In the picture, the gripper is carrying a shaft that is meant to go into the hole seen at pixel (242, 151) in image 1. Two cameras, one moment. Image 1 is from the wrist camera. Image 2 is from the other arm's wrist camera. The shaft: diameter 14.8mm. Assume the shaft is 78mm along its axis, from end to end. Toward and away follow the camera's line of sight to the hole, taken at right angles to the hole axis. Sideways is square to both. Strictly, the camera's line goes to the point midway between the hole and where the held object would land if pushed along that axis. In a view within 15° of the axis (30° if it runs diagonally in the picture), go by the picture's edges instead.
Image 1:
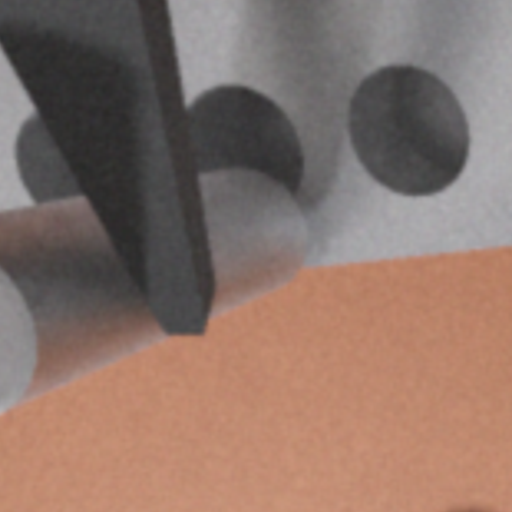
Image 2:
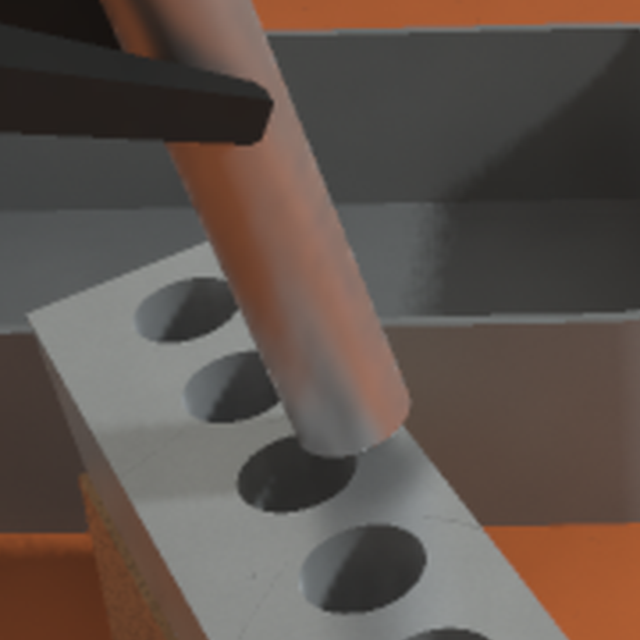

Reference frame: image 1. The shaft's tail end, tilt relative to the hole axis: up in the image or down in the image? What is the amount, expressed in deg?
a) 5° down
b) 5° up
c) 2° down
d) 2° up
b
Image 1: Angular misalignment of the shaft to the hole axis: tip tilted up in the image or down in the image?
down
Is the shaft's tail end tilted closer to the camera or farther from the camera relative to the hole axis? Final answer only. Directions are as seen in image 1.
closer
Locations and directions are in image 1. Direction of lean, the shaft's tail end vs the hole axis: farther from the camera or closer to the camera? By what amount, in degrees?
closer, 4°
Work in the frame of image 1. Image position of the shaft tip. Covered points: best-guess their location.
(250, 230)
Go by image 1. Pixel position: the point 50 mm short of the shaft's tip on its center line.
(83, 283)
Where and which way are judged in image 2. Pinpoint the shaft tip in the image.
(354, 420)
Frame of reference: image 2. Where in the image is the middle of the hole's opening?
(297, 472)
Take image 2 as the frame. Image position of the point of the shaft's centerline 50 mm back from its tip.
(210, 80)
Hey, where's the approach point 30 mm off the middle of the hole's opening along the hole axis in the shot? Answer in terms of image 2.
(236, 275)
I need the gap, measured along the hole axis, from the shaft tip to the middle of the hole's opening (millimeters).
4.1 mm
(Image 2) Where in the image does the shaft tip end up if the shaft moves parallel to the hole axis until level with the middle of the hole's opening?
(361, 445)
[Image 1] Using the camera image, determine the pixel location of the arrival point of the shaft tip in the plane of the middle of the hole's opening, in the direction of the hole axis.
(260, 224)
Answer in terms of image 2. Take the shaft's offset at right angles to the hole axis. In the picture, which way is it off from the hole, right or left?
right
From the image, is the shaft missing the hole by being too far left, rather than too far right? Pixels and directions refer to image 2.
No
